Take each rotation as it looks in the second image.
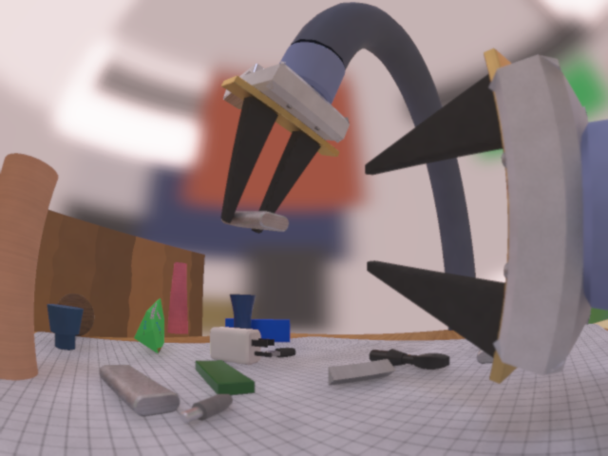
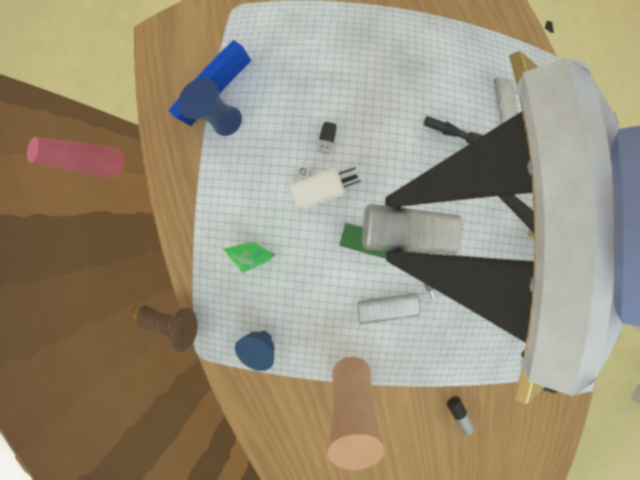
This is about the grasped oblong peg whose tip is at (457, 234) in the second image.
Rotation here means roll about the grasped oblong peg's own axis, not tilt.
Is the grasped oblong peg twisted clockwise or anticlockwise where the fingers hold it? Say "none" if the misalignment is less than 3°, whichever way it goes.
clockwise

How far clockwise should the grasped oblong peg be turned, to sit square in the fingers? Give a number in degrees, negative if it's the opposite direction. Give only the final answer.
-5
